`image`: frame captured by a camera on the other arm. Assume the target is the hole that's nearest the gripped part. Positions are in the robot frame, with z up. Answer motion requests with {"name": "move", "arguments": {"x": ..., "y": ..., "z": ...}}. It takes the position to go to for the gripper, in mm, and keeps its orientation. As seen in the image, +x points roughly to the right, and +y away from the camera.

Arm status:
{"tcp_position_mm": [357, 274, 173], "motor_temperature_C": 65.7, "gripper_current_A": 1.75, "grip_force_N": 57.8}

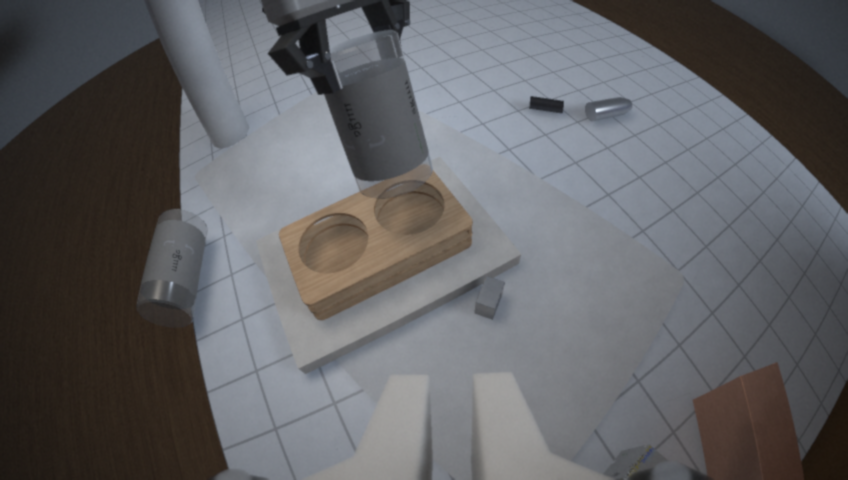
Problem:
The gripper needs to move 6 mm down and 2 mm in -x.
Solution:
{"name": "move", "arguments": {"x": 355, "y": 274, "z": 167}}

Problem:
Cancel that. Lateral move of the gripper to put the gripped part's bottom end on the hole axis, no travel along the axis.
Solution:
{"name": "move", "arguments": {"x": 363, "y": 280, "z": 173}}
